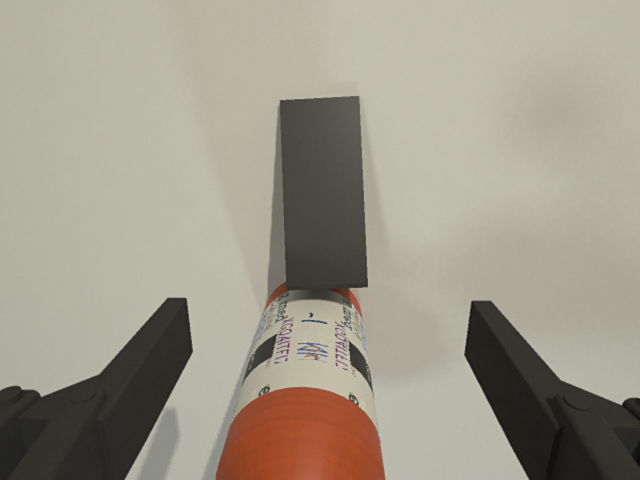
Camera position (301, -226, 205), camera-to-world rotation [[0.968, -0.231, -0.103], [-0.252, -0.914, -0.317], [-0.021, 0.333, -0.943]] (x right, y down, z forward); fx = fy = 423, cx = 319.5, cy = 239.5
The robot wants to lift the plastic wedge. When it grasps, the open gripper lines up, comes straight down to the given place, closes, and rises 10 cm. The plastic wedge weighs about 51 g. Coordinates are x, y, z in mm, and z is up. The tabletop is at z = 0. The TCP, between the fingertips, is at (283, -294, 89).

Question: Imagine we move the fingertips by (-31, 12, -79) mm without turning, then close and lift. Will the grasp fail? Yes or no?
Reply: Yes

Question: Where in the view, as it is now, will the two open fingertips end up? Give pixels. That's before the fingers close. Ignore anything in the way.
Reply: (172, 235) and (349, 236)

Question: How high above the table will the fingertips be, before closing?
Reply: 10 mm

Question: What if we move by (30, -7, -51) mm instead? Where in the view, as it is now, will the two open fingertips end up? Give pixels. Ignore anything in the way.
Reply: (297, 262) and (502, 263)

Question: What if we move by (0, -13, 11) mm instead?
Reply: (193, 382) and (485, 386)

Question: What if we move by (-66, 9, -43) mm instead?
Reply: (67, 286) and (274, 288)

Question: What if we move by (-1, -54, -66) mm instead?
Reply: (266, 349) and (439, 351)

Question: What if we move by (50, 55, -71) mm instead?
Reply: (307, 100) and (516, 100)

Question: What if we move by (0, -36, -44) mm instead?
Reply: (250, 343) and (448, 345)

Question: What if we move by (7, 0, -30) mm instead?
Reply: (231, 281) and (462, 283)
